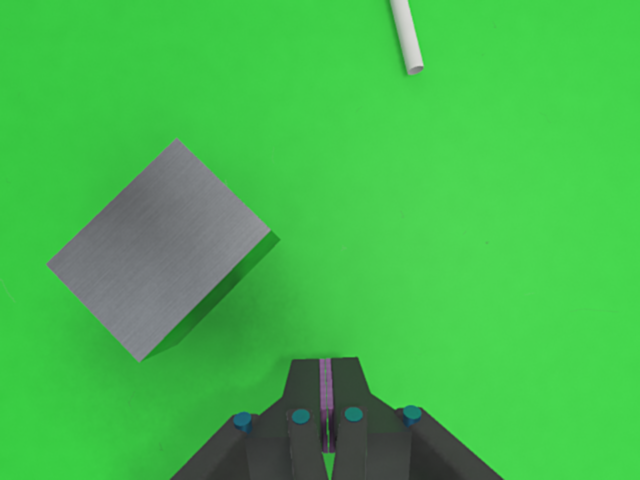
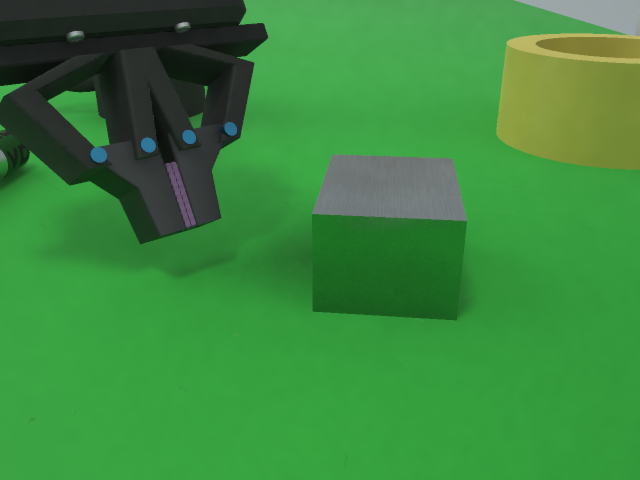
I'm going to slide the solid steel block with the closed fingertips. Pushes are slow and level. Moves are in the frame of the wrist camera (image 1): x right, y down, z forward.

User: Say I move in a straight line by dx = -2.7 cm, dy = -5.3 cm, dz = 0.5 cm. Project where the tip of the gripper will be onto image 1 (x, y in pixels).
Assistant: (246, 220)

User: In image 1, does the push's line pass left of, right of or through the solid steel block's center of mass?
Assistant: Right of it

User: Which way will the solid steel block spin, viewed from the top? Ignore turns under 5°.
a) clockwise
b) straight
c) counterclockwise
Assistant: c
